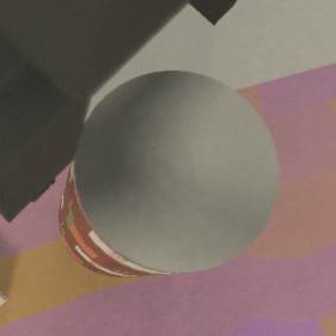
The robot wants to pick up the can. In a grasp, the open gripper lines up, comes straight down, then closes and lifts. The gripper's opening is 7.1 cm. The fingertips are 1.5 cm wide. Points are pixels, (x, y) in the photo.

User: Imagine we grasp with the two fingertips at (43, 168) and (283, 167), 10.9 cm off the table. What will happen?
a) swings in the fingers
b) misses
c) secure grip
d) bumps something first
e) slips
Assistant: c
